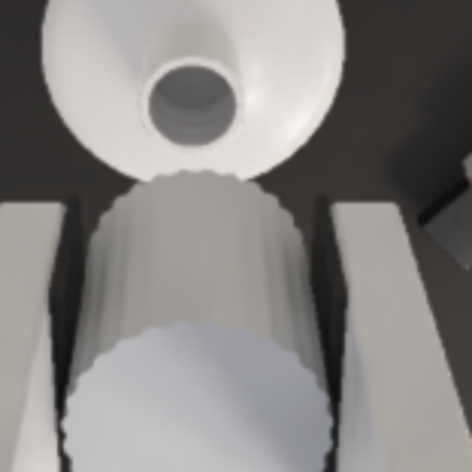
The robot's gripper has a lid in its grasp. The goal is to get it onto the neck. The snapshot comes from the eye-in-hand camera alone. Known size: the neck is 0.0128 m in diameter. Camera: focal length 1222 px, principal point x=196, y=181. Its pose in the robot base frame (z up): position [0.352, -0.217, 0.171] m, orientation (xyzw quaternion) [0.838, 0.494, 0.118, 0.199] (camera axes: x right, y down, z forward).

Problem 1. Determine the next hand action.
It's lined up and straight, so slide it straight on.
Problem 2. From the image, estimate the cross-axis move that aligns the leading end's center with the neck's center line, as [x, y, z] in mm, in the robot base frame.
[0.1, -0.6, 0.0]
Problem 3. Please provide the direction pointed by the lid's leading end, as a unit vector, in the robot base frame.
[0.00, 0.00, -1.00]
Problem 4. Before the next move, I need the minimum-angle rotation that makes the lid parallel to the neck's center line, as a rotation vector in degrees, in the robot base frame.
[0, 0, 0]
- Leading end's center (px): x=196, y=266
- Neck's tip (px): x=192, y=106
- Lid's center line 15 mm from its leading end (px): x=197, y=363
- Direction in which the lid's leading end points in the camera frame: [0.00, -0.45, 0.89]
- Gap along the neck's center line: 37.5 mm
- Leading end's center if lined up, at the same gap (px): x=191, y=269
